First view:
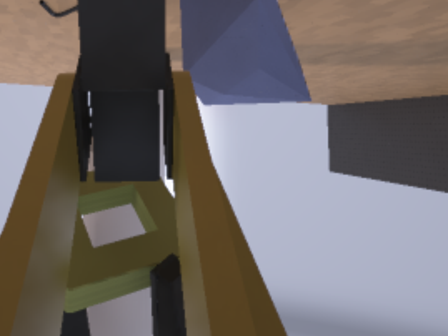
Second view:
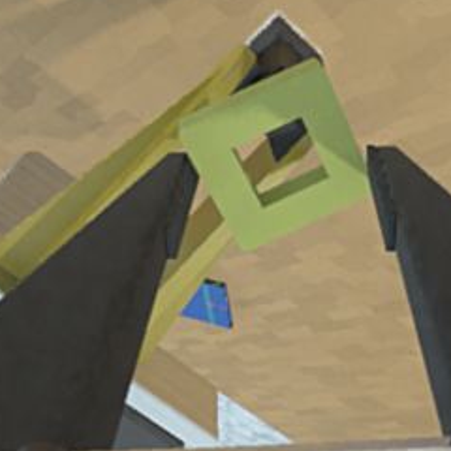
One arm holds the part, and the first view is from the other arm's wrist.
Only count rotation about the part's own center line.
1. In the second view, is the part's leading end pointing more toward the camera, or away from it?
Away
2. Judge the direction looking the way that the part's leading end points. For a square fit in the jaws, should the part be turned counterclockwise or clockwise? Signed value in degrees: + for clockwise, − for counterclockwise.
+21
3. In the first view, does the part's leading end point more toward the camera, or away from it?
Toward
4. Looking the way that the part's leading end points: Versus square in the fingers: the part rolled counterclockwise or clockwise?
Counterclockwise
